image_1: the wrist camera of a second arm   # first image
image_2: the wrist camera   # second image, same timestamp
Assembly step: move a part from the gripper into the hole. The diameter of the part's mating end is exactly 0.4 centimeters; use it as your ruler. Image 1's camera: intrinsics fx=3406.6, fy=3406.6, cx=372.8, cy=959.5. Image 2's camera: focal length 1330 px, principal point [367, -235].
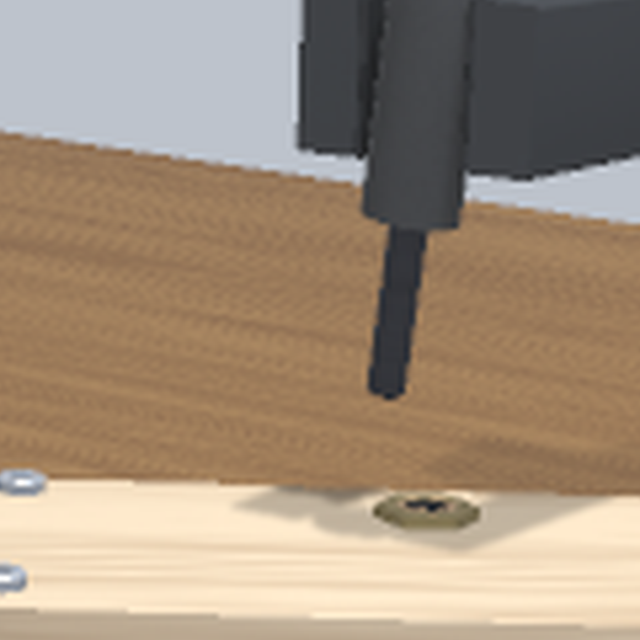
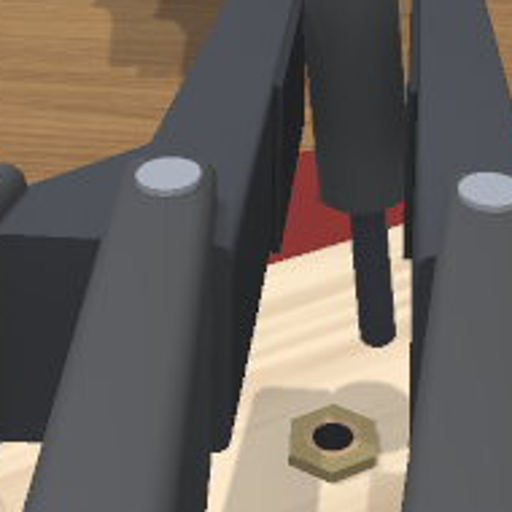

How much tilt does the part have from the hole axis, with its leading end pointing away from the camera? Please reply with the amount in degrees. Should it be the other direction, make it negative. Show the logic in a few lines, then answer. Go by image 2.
Leading end at [378, 339]
30 mm back along its center line: [356, 83]
If it were straight, that would be at [387, 83]
The difference has a component of 0.3 px farther from the camera
At about 4.21 px/mm, that's 0.3 / 4.21 = 0.1 mm
Its back end leans asin(0.1 / 30) = 0° that way
Final answer: 0

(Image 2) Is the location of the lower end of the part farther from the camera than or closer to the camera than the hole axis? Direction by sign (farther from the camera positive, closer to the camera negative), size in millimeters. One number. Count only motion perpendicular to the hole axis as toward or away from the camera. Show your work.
Image 2: leading end at [378, 339], hole at [333, 437]
Image 1: leading end at [385, 394], hole at [427, 505]
Let g be the gap along the axis, d the offset away from image 2's camera, and s the offset to the right in image 2
s ≈ 4.6 mm
In image 2 it looks 9.5 mm out along the axis: 0.78 g + 0.62 d - 0.01 s = 9.5
In image 1 it looks 10.8 mm out along the axis: 0.97 g - 0.22 d + 0.12 s = 10.8
Solving: g = 10.9 mm, d = 1.6 mm
Final answer: 1.6

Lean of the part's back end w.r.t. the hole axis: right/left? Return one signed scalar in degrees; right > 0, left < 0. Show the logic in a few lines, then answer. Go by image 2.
Leading end at [378, 339]
30 mm back along its center line: [356, 83]
If it were straight, that would be at [387, 83]
The difference has a component of 30.9 px left
At about 9.6 px/mm, that's 30.9 / 9.6 = 3.2 mm
Its back end leans asin(3.2 / 30) = 6° that way, so its leading end points right
Final answer: -6

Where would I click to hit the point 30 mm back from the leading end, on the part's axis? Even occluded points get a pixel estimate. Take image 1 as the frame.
[427, 95]

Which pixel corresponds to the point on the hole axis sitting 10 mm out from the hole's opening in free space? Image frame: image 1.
[432, 408]

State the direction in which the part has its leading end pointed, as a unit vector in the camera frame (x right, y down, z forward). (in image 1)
[-0.13, 0.90, 0.42]

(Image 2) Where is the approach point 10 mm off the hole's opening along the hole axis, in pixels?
[335, 355]

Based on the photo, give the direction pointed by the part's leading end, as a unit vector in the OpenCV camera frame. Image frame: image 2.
[0.08, 0.98, 0.20]

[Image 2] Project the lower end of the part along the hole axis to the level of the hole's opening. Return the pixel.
[375, 428]

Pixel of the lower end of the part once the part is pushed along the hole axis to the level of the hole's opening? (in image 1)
[380, 501]

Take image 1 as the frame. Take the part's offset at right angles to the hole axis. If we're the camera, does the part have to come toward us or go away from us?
toward us

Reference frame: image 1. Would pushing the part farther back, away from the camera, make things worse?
Yes

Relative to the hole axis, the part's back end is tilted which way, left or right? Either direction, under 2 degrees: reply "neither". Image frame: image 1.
Right

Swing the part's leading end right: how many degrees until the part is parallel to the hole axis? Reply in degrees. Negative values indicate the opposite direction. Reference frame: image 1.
5
